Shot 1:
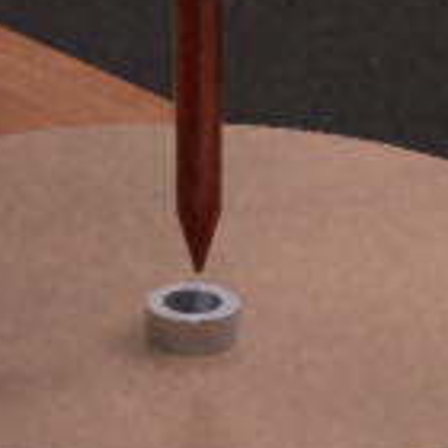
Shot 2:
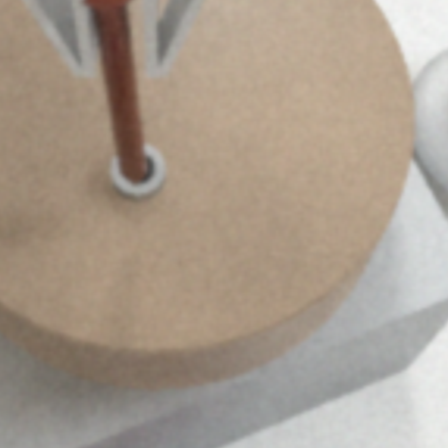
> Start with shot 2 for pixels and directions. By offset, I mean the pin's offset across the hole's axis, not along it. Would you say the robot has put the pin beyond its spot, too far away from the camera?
No
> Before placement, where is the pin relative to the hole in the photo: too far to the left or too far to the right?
It's too far to the left.
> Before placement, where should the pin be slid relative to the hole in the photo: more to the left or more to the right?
It should be slid more to the right.
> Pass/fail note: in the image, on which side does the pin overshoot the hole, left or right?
Left
